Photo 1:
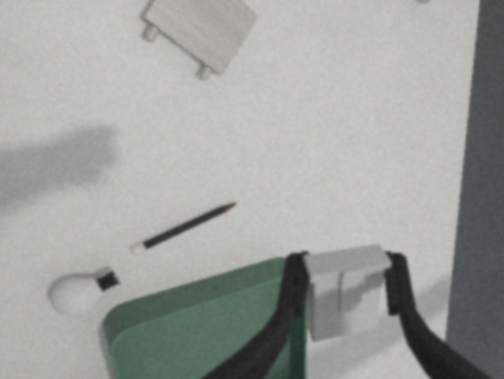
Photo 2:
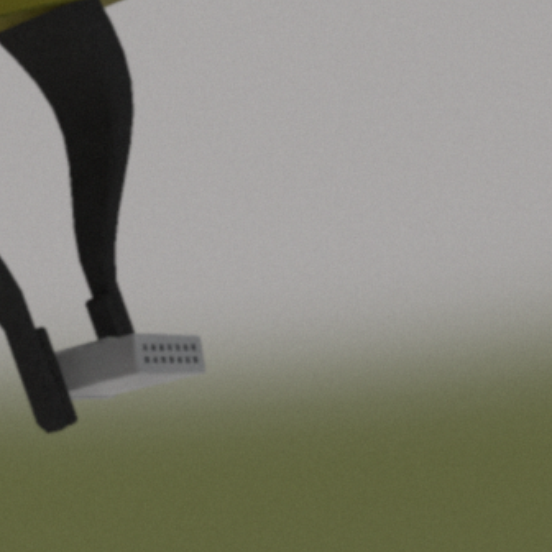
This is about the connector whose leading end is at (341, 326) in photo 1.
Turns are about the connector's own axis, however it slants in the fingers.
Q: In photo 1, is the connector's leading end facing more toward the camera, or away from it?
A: away

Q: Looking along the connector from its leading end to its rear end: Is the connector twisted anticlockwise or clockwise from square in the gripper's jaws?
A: clockwise

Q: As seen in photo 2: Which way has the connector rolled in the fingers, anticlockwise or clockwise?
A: clockwise

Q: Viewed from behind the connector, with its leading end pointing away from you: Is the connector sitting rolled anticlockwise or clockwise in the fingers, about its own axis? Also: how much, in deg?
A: 18° anticlockwise

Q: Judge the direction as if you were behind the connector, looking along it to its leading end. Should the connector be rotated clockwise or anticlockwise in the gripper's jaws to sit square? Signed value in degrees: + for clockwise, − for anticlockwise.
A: +18
